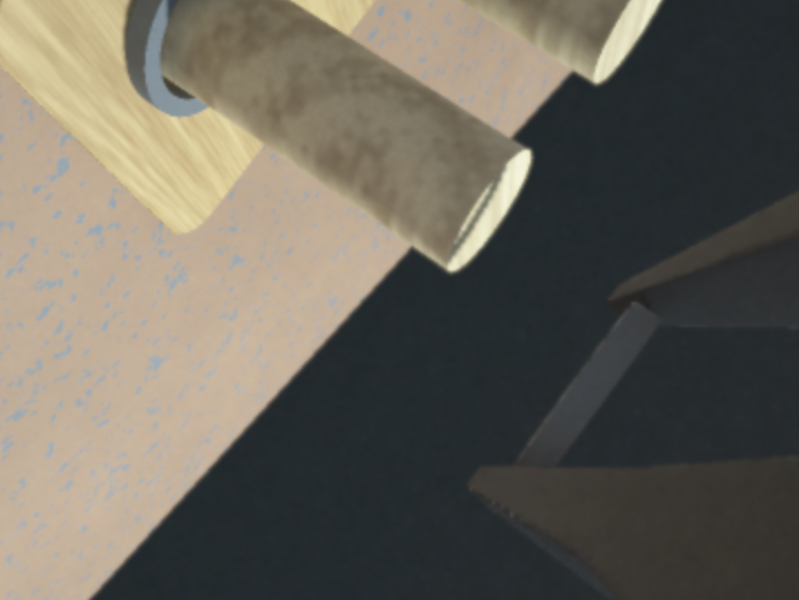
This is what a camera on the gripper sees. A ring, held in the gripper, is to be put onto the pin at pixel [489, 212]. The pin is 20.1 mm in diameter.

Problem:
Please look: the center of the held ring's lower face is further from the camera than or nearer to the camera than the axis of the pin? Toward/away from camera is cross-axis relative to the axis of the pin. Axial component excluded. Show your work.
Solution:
Leading end at (567, 394), pin at (489, 212)
Gap along the axis ≈ 24.2 mm
Pushed straight on, it lands at (421, 292)
Its miss has a component of 11.5 px nearer to the camera
Scale that way ≈ 1.54 px/mm
Offset = 11.5 / 1.54 = 7.5 mm
Final answer: nearer
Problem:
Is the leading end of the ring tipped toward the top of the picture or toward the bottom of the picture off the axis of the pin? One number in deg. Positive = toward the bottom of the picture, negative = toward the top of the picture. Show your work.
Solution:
Leading end at (567, 394)
10 mm back along its center line: (631, 438)
If it were straight, that would be at (631, 438)
The difference has a component of 0.4 px toward the top of the picture
At about 7.73 px/mm, that's 0.4 / 7.73 = 0.1 mm
Its rear end leans asin(0.1 / 10) = 1° that way, so its leading end points toward the bottom of the picture
Final answer: 1
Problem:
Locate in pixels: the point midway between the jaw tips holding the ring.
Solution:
(554, 394)
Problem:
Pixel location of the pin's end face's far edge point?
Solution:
(498, 223)
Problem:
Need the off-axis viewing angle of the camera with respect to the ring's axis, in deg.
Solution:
89°
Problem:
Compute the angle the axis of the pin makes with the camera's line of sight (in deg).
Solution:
78°
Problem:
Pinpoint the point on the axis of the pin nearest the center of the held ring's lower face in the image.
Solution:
(633, 306)
